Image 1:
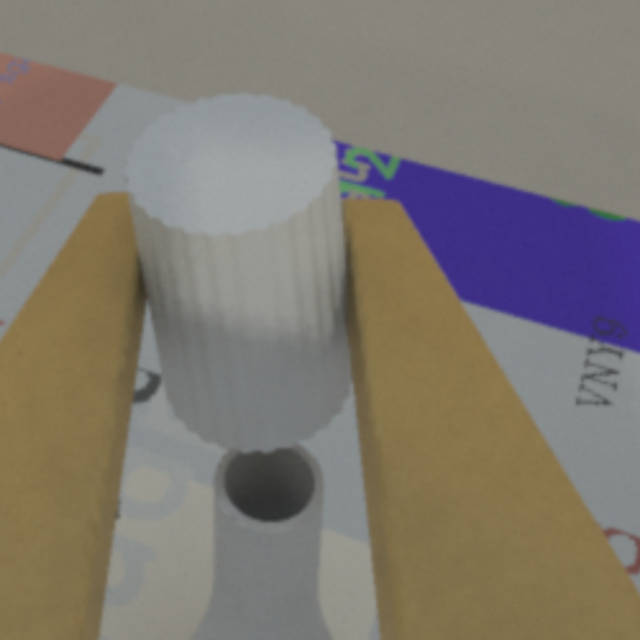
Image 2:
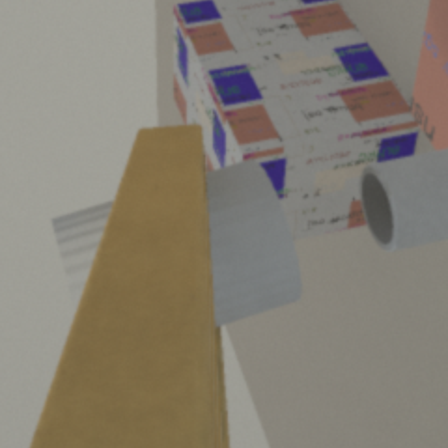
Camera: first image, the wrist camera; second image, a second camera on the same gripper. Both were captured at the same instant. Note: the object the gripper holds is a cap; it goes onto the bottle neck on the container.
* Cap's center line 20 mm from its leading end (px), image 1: (236, 204)
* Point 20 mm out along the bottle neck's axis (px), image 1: (274, 330)
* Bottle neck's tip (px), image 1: (269, 481)
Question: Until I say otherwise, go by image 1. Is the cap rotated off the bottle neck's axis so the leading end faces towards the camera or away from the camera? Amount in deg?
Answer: 0 degrees
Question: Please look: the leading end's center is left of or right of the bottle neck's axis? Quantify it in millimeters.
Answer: Left, 1.2 mm
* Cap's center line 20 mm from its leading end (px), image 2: (110, 279)
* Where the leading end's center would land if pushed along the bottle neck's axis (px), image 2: (369, 208)
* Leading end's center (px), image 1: (258, 372)
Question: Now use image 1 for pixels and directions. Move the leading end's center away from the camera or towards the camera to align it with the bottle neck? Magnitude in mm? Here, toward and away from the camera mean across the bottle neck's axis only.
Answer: Towards, 2.3 mm
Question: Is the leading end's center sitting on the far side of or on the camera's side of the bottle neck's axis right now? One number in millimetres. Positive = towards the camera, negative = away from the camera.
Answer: -2.3
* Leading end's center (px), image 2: (273, 228)
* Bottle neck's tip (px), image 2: (377, 208)
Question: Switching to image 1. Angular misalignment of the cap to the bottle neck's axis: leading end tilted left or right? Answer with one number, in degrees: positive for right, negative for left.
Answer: 6
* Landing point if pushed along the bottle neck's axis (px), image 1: (256, 459)
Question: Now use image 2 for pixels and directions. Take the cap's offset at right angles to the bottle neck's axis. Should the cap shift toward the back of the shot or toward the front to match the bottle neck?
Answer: Toward the front
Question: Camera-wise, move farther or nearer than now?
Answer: Nearer
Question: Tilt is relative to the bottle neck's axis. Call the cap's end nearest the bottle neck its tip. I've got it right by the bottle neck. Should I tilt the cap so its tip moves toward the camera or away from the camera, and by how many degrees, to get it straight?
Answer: Tip away from the camera, 4°
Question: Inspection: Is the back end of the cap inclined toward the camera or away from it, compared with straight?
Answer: The back end is inclined 4° away from the camera.
